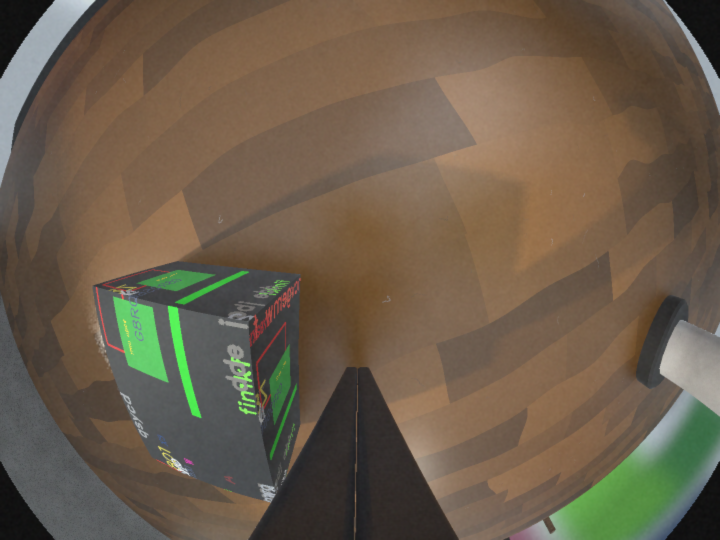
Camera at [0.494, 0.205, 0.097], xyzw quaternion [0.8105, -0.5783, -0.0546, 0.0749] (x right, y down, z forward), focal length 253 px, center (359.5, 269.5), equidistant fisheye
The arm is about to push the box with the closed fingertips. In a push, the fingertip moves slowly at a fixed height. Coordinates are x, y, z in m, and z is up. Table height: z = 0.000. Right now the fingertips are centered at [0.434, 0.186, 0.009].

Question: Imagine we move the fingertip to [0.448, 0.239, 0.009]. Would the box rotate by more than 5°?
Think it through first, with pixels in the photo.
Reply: The push goes from [357, 380] to [244, 309].
In the photo, it goes mostly left.
The center of mass is at [210, 379]. Projected to the push's height, it's at [227, 360].
The push's line passes above the center of mass.
Pushing left, above the center of mass, turns it counterclockwise.
Answer: Yes

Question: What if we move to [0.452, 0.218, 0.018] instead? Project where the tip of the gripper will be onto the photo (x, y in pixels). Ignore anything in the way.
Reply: [286, 329]
